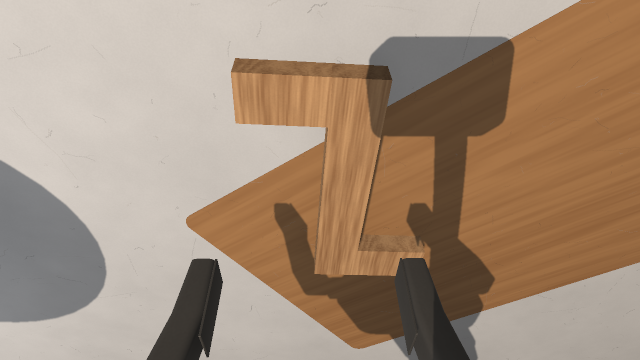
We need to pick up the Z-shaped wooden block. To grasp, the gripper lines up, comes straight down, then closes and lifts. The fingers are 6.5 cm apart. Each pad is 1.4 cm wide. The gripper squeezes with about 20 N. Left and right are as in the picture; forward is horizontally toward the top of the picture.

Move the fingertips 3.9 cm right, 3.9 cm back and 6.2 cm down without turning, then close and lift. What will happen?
A finger hits the Z-shaped wooden block on the way in.
